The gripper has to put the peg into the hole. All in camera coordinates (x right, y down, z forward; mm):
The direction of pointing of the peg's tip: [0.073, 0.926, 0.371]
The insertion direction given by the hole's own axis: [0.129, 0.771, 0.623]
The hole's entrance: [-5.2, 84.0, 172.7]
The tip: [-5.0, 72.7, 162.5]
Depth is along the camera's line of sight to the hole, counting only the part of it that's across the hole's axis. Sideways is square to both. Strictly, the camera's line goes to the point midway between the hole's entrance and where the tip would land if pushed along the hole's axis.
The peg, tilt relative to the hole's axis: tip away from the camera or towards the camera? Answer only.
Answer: Towards

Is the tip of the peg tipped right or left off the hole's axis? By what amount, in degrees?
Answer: Left, 8 degrees

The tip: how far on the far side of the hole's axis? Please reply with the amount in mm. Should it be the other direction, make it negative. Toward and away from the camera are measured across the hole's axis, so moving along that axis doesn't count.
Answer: -1.5

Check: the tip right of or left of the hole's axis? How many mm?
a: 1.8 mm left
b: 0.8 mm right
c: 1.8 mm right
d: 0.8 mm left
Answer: c
